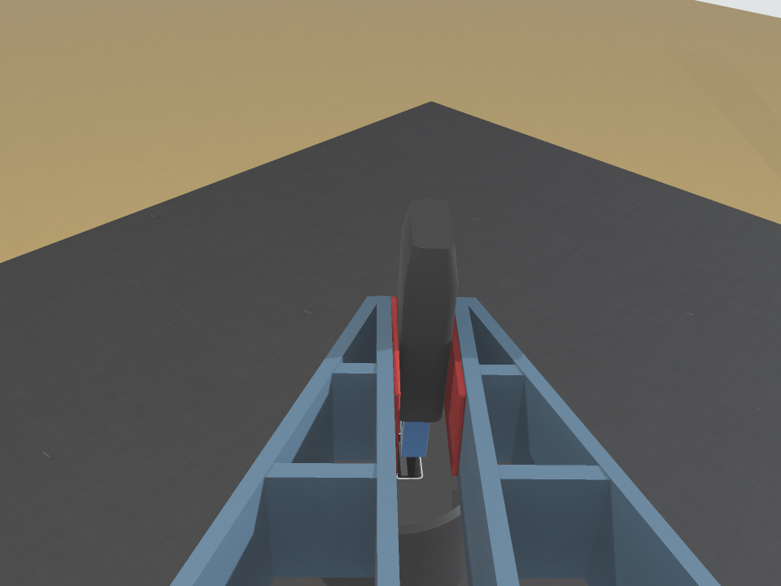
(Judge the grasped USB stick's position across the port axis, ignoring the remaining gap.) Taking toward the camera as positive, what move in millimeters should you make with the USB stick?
-10.0 mm
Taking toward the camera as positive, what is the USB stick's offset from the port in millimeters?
10.0 mm
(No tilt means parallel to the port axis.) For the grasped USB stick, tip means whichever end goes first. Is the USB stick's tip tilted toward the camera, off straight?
No.
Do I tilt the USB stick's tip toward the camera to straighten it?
Yes.
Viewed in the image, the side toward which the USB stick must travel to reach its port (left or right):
Left
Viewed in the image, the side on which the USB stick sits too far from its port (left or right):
Right
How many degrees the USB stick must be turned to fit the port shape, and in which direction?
2° counterclockwise
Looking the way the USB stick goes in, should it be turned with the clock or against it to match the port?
Against it
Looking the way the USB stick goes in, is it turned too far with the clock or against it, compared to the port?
With it
